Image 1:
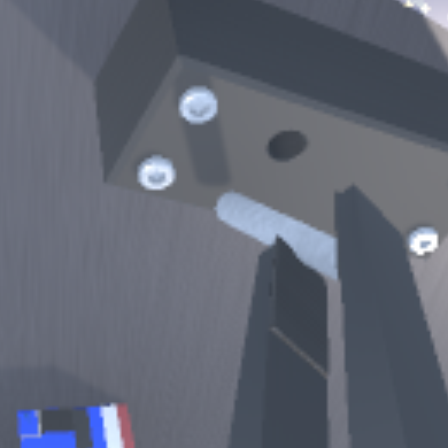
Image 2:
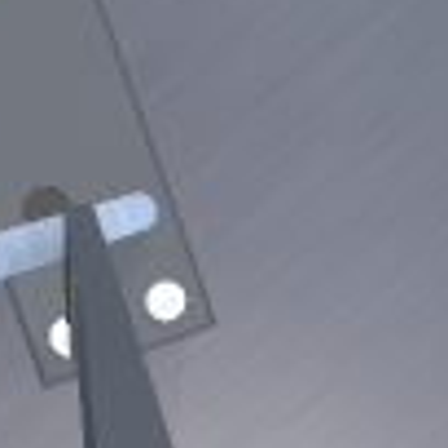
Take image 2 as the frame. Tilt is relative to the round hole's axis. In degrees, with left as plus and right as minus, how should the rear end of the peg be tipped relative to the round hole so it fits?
-33°
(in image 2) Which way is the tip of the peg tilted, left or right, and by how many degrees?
Right, 33 degrees
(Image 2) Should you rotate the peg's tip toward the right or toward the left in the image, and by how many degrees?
Toward the left, 33°
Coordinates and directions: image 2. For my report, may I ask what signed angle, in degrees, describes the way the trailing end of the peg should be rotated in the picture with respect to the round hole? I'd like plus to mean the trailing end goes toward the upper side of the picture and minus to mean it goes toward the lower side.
+8°
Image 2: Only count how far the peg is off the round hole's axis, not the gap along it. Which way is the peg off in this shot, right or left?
It's off to the right.
